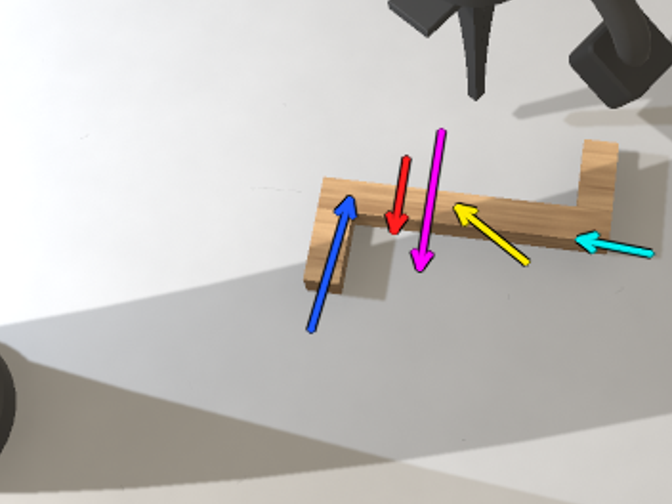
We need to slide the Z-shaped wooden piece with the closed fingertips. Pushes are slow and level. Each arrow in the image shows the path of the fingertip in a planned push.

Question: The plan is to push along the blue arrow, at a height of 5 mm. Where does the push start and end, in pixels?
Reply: From (311, 329) to (349, 199)

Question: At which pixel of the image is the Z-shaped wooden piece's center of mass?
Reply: (464, 215)

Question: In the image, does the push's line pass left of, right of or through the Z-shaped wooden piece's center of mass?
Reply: Left of it

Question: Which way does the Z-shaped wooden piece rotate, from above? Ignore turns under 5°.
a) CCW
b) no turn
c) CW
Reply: c
